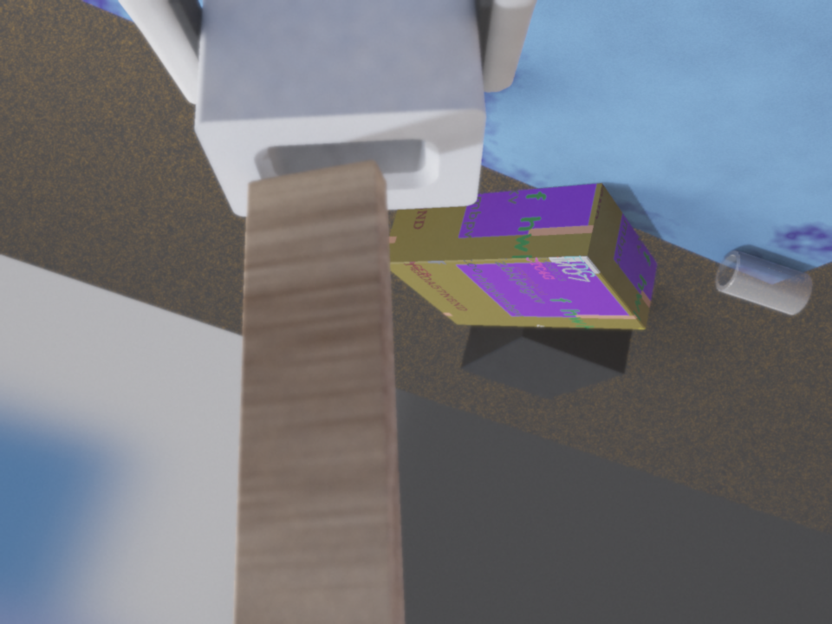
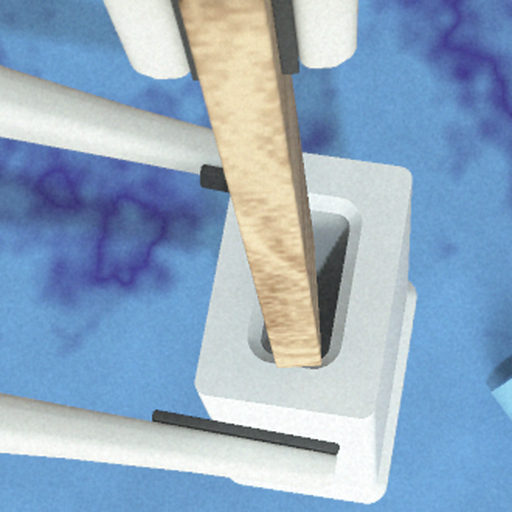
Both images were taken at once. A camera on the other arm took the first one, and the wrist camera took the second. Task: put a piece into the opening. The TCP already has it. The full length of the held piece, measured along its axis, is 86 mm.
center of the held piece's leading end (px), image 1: (317, 179)
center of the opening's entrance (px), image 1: (348, 168)
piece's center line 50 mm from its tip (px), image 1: (319, 590)
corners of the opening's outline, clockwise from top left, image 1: (264, 153), (426, 145), (426, 182), (276, 189)
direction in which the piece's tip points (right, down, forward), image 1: [-0.05, -0.93, 0.36]
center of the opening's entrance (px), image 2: (305, 279)
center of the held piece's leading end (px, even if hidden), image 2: (295, 303)
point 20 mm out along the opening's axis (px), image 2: (295, 219)
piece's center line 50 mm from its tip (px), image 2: (261, 127)
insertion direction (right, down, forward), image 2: [0.01, 0.21, 0.98]
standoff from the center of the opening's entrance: 1.7 mm
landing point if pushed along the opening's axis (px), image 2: (296, 307)
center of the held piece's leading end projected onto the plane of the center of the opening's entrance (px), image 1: (317, 168)

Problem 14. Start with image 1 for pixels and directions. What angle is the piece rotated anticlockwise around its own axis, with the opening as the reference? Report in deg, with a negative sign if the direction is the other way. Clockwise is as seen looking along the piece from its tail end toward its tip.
13

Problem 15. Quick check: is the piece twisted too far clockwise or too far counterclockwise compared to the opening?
counterclockwise

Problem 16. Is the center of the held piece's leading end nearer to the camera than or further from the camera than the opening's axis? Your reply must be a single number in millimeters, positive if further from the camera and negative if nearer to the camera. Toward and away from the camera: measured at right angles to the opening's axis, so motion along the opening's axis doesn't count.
0.0

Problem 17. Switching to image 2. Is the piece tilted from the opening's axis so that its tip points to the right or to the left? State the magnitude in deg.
0°
